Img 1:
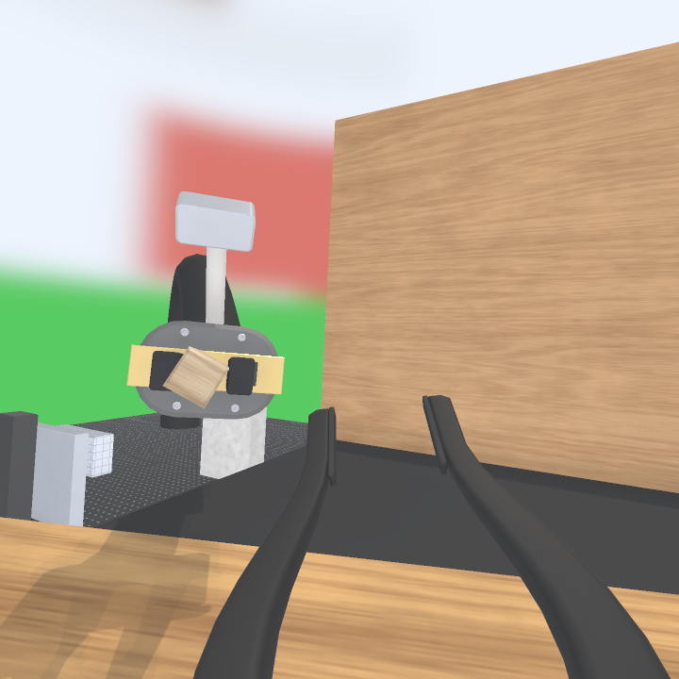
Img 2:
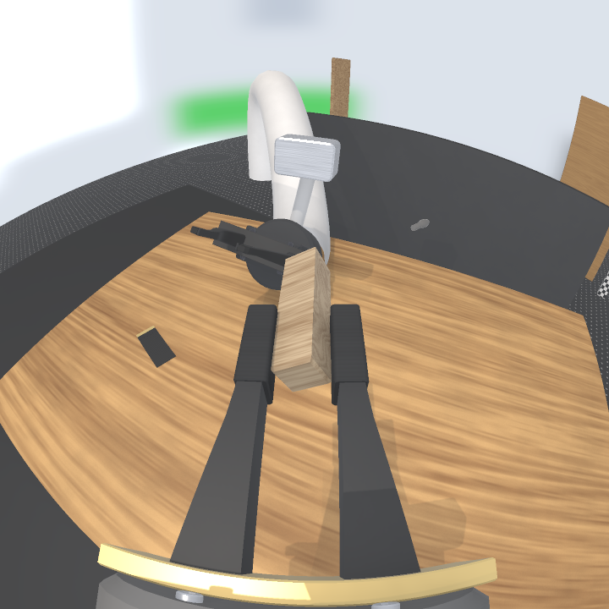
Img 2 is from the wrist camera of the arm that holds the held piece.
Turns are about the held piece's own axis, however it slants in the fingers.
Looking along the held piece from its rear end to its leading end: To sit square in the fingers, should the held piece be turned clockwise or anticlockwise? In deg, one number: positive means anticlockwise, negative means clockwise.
-26
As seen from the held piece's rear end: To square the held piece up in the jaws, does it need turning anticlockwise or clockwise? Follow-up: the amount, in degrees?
Clockwise, 26°
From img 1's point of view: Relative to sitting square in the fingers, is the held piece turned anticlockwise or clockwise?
Clockwise
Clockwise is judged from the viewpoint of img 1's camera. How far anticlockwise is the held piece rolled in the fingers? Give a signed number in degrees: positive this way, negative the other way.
-26
